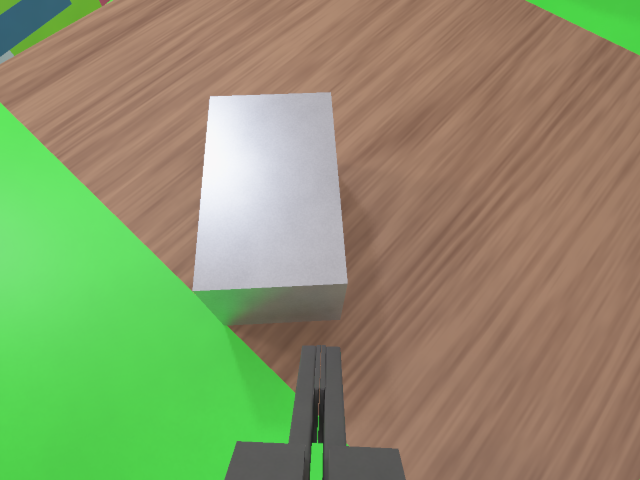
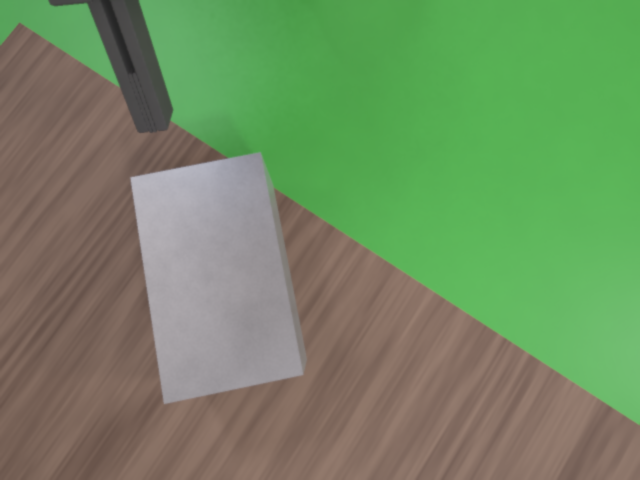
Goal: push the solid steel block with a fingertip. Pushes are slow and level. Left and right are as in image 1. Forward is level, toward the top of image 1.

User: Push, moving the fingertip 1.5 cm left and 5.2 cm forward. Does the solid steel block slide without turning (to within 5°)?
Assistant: Yes.
